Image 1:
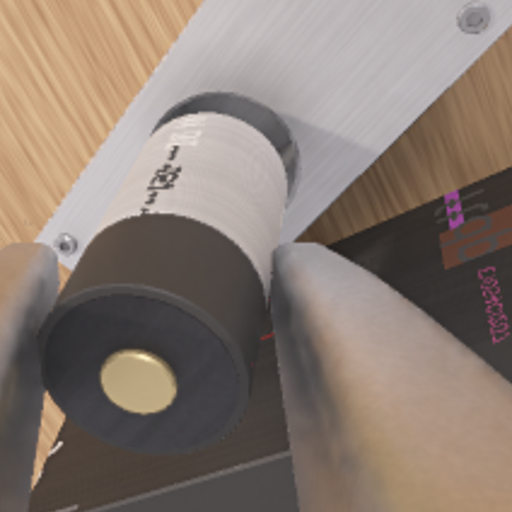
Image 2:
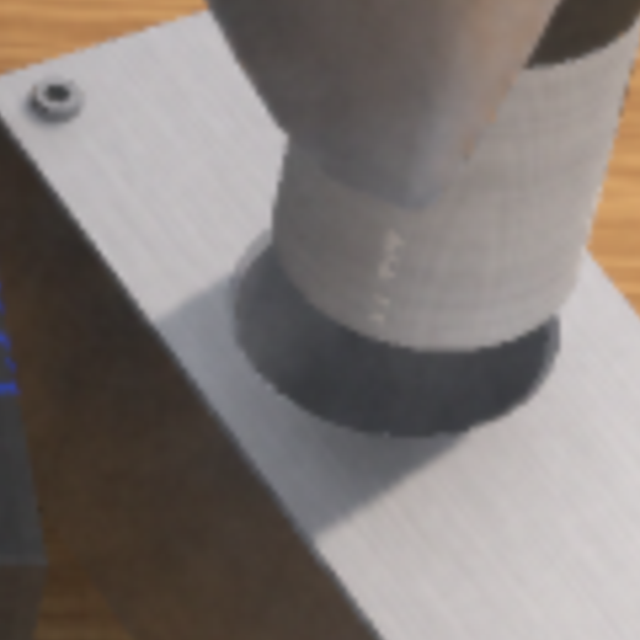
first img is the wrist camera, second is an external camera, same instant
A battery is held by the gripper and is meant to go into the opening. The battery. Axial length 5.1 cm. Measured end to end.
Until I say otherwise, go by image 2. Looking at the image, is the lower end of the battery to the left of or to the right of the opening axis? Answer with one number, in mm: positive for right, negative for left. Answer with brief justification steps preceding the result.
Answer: Tip at [425, 241], opening at [392, 316]
Gap along the axis ≈ 9.4 mm
Pushed straight in, it lands at [407, 317]
Its miss has a component of 14.9 px right
Scale that way ≈ 11.93 px/mm
Offset = 14.9 / 11.93 = 1.2 mm
Answer: 1.2

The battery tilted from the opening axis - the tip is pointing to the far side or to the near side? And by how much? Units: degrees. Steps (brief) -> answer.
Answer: Tip at [425, 241]
10 mm back along its center line: [444, 159]
If it were straight, that would be at [444, 159]
The difference has a component of 0.0 px to the near side
At about 8.44 px/mm, that's 0.0 / 8.44 = 0.0 mm
Its tail end leans asin(0.0 / 10) = 0° that way
Answer: 0°
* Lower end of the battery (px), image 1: [210, 185]
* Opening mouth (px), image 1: [222, 167]
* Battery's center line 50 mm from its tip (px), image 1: [139, 378]
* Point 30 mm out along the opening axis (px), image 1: [190, 255]
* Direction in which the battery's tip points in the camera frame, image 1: [0.22, -0.55, 0.80]
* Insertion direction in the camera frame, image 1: [0.22, -0.55, 0.80]
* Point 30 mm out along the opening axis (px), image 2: [450, 68]
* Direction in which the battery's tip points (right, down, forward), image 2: [0.03, 0.63, 0.77]
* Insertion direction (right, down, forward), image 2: [0.03, 0.63, 0.77]
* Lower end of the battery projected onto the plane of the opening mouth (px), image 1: [219, 161]
